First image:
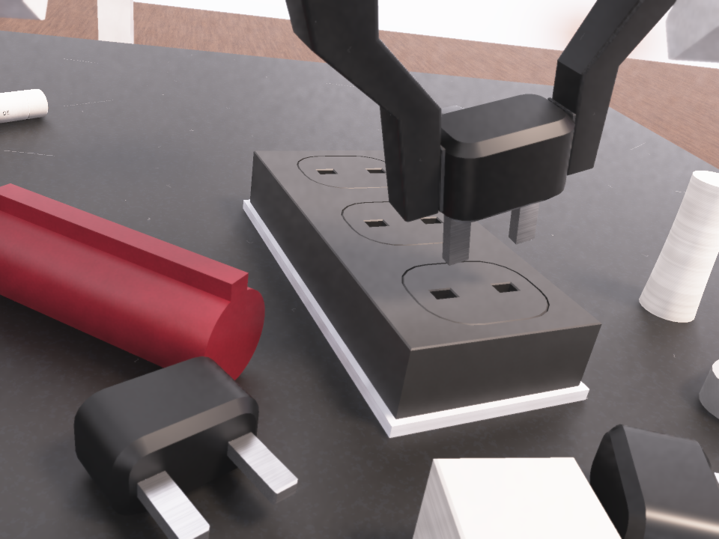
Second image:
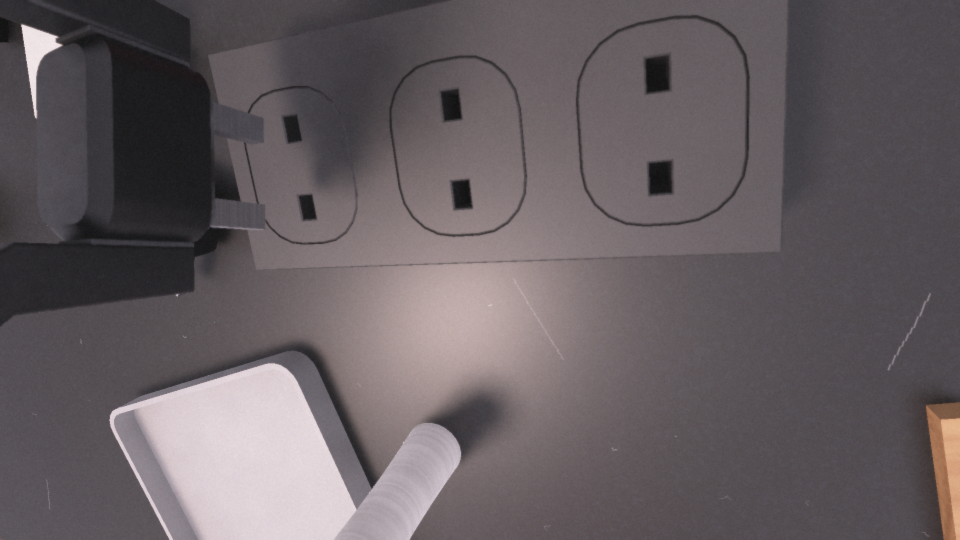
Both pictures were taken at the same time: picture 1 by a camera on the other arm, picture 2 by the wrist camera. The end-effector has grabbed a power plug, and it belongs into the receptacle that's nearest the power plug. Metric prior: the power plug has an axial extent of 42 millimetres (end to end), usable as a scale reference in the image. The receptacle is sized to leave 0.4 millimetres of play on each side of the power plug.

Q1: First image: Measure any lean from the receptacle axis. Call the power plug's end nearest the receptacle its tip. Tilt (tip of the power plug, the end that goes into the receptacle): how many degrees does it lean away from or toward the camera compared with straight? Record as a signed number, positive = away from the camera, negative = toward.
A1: 14°
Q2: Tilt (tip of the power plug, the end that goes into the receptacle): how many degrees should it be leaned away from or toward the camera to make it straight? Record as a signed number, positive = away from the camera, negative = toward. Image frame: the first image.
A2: -14°
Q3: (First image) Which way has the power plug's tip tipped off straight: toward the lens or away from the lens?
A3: Away from the lens, by 14°.
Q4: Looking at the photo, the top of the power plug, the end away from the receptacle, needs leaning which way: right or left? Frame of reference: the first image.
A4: right
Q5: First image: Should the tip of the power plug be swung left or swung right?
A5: It should be swung left.
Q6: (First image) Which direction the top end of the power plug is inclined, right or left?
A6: It is inclined to the left.
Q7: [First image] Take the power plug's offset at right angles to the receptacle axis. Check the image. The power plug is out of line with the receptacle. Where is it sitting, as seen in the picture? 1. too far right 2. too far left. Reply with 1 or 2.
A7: 1
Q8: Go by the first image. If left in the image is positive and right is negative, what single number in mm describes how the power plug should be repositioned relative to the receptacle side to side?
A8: +0.8 mm
